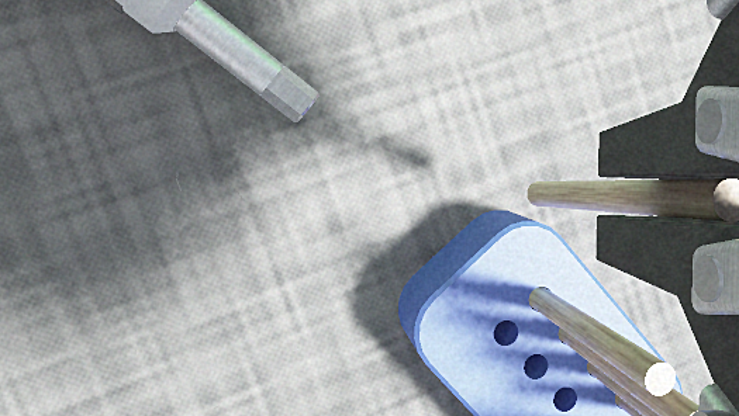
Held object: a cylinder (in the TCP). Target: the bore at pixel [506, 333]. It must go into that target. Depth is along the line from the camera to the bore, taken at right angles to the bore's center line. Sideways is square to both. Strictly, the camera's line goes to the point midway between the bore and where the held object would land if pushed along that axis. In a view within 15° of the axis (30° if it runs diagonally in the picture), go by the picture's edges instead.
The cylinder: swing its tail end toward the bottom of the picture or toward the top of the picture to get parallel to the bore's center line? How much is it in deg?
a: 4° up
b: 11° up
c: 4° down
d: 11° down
c
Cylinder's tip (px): (538, 193)
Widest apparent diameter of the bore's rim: 26 px
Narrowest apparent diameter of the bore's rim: 24 px
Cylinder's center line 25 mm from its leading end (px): (588, 195)
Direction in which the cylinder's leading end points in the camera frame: [-0.26, 0.03, 0.97]
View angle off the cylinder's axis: 21°
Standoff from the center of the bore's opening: 10 mm
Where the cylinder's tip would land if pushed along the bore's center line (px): (523, 189)
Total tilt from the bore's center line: 5°
